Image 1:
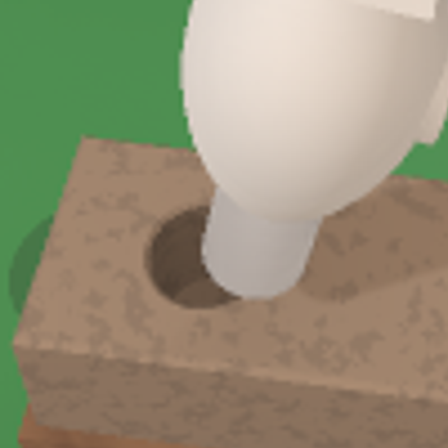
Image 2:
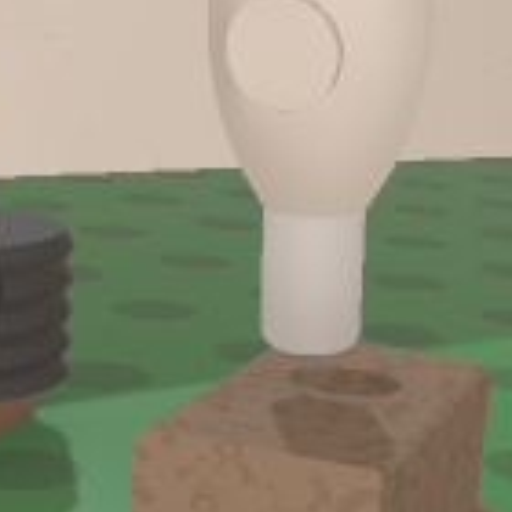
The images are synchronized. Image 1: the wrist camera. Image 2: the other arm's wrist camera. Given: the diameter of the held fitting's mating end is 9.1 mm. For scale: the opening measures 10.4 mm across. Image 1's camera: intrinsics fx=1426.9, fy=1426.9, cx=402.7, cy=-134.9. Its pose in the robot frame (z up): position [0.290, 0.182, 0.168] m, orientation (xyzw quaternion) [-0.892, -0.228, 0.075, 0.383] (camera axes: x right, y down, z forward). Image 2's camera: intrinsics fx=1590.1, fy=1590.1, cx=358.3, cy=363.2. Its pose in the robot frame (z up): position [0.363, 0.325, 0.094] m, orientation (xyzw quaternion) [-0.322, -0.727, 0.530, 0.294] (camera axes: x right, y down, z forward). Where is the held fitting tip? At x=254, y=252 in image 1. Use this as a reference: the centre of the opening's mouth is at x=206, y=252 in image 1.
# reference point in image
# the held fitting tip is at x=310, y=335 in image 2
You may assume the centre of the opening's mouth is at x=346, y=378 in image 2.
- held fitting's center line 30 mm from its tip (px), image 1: x=319, y=40
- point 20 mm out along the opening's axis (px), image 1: x=192, y=121
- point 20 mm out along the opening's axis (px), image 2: x=364, y=170
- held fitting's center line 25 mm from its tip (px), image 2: x=318, y=69
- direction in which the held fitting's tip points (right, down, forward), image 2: [-0.04, 0.90, 0.44]
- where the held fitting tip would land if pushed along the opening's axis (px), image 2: x=306, y=387
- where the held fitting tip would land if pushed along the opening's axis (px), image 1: x=256, y=282
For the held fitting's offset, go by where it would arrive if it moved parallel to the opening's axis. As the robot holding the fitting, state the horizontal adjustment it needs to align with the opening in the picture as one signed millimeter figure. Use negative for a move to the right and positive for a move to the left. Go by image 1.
+4.1 mm
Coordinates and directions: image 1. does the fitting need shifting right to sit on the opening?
no
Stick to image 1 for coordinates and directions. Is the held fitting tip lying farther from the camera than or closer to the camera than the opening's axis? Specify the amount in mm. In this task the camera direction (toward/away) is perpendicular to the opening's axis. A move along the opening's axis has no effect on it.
closer, 3.6 mm
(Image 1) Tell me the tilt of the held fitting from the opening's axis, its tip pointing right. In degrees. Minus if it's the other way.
-11
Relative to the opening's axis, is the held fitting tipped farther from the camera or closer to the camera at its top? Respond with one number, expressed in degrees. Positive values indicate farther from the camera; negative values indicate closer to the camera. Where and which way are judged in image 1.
-2
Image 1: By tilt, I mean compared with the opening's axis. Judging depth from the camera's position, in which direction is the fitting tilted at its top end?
Toward the camera's position
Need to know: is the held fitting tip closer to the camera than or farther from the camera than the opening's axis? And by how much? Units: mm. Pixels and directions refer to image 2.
closer, 4.1 mm
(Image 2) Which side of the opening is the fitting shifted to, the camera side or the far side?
The camera side, 4.1 mm.
